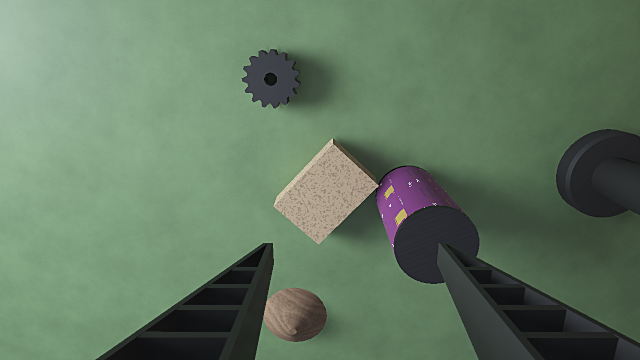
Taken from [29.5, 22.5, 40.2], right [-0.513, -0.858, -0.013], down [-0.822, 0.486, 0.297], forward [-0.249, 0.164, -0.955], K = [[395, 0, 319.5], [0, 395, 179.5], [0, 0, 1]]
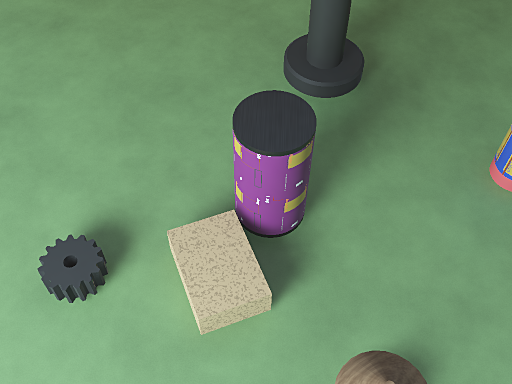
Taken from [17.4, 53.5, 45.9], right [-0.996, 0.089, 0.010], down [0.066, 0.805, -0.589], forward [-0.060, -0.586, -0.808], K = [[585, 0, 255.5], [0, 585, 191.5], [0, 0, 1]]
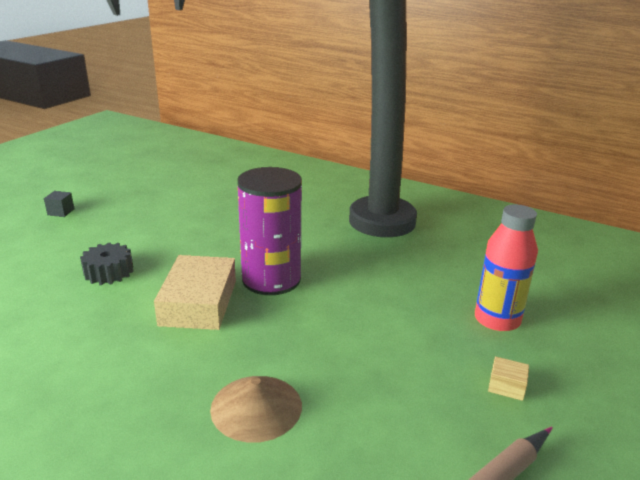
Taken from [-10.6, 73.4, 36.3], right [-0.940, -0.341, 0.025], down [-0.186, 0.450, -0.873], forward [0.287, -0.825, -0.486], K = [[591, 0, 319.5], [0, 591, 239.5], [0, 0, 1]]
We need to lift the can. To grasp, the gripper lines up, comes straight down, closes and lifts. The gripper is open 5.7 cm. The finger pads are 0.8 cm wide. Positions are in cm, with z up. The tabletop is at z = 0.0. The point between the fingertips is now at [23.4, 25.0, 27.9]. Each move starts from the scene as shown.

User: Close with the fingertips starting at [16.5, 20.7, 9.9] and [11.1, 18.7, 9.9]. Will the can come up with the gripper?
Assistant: No

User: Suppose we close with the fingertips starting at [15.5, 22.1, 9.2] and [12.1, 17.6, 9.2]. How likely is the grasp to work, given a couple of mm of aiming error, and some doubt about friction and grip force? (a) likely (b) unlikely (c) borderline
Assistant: b
